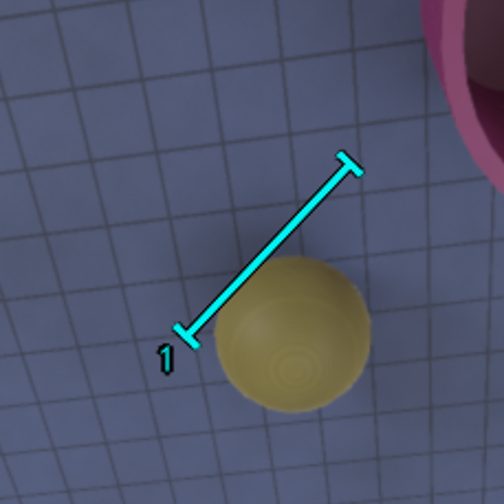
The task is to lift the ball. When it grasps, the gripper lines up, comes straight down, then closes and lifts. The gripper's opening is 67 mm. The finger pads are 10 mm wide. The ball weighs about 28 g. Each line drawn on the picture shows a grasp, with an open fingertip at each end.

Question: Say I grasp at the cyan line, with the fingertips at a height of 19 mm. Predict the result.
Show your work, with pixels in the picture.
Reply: Open fingertips: (186, 336) and (350, 164)
Way in: clear.
The fingers overlap it by 18 mm from their tips.
They only catch its edge, so the first finger pushes it aside.
Answer: A finger catches its edge, and pushes it aside.
